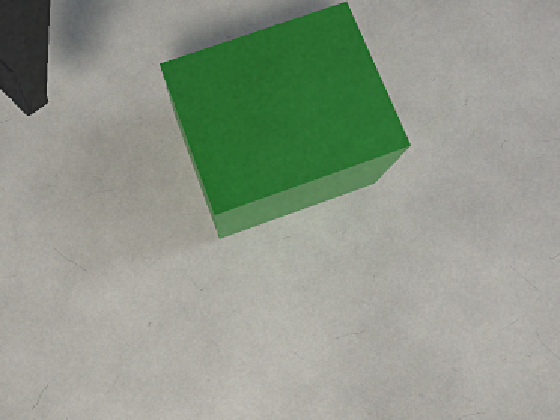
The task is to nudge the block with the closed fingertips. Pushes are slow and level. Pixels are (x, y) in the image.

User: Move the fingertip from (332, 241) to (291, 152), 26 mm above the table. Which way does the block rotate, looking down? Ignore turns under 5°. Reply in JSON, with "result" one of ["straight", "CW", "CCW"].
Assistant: {"result": "straight"}
